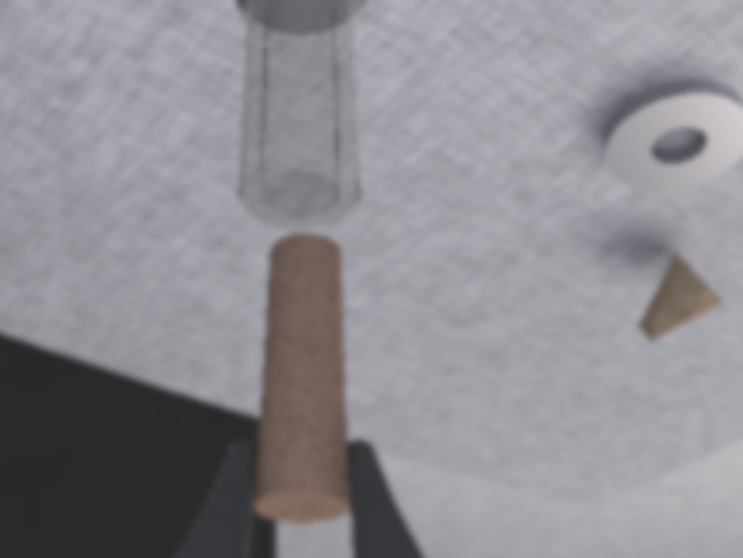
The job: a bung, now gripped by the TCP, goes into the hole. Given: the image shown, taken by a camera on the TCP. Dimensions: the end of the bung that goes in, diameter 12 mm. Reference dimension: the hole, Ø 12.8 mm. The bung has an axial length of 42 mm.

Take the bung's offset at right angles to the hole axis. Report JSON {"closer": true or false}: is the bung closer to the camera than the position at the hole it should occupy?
{"closer": false}
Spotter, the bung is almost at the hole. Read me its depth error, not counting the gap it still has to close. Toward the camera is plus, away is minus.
-2.1 mm
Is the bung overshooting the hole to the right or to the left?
right
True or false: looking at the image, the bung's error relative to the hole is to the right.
True
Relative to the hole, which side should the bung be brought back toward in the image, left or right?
Left
